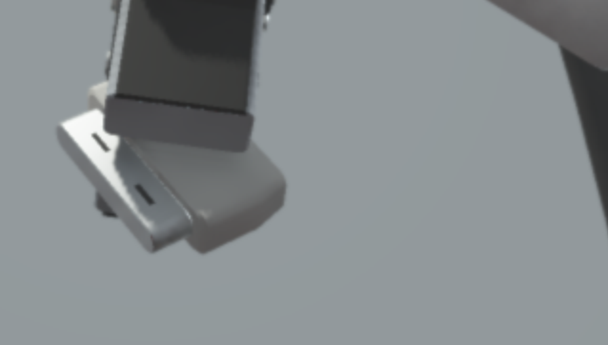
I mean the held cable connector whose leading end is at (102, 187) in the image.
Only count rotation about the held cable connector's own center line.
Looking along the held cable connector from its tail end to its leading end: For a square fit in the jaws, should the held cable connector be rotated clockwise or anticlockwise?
anticlockwise
